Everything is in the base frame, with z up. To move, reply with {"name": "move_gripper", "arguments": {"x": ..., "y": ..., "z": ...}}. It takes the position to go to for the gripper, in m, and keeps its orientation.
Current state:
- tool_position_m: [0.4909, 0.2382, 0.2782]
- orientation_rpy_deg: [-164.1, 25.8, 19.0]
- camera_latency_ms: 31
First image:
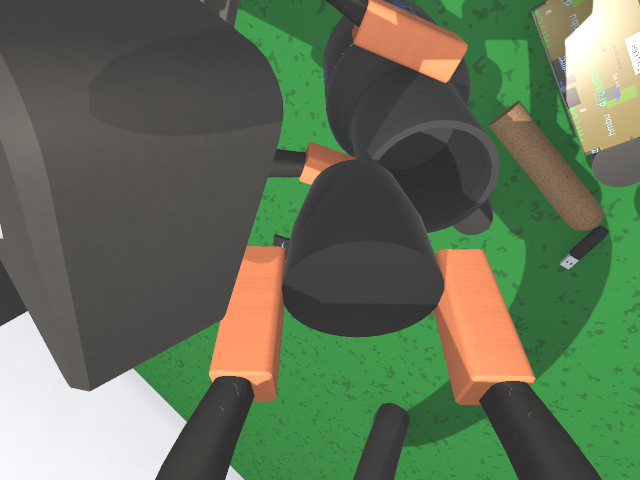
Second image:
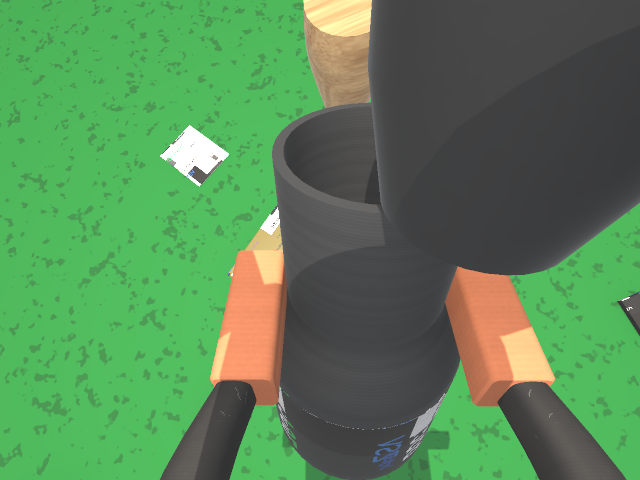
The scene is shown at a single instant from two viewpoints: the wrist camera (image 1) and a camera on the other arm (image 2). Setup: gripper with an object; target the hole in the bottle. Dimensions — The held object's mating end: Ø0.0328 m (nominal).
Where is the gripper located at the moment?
[0.4909, 0.2382, 0.2782]
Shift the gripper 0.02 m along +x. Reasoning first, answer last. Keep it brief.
Now at [0.4909, 0.2382, 0.2782]
Move by [0.0200, 0.0000, 0.0000]
x: 0.4909 + 0.0200 = 0.5109
y: 0.2382 + 0.0000 = 0.2382
z: 0.2782 + 0.0000 = 0.2782
Final answer: {"name": "move_gripper", "arguments": {"x": 0.5109, "y": 0.2382, "z": 0.2782}}
